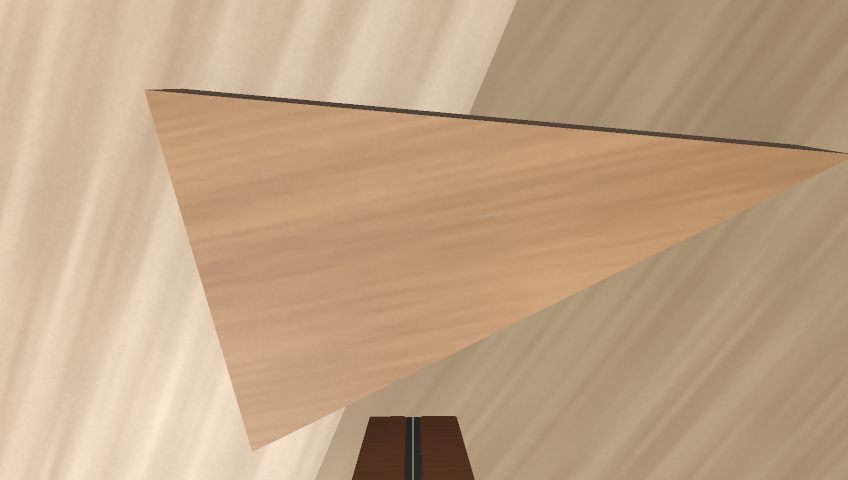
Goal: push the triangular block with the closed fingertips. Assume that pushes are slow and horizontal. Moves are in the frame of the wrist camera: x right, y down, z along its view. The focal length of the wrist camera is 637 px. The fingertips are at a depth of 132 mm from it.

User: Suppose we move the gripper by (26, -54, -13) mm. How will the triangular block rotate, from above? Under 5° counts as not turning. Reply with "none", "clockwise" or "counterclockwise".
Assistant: counterclockwise

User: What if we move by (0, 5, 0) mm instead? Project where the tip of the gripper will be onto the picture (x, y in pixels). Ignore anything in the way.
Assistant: (413, 469)

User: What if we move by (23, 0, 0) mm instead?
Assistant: (526, 445)
